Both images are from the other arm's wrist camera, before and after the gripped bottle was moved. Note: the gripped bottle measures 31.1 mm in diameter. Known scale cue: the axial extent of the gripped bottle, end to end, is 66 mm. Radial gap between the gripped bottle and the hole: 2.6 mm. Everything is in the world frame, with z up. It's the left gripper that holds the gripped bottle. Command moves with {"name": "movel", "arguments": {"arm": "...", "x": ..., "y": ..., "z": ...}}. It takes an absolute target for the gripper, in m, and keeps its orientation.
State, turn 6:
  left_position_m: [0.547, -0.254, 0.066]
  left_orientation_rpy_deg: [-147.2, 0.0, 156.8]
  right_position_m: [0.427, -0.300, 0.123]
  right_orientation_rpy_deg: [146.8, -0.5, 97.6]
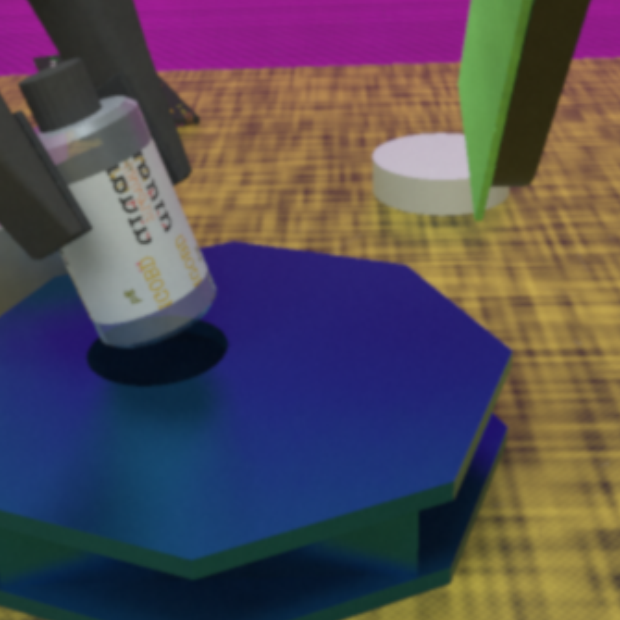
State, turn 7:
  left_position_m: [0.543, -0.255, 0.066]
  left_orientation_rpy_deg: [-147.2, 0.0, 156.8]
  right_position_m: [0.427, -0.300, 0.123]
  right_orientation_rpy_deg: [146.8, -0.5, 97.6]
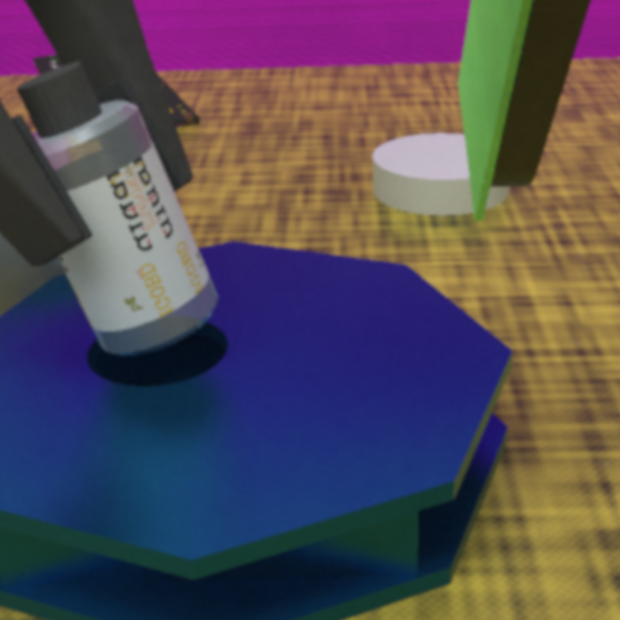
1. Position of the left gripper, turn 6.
[0.547, -0.254, 0.066]
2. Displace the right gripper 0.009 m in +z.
{"name": "movel", "arguments": {"arm": "right", "x": 0.427, "y": -0.300, "z": 0.132}}
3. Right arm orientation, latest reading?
[146.8, -0.5, 97.6]
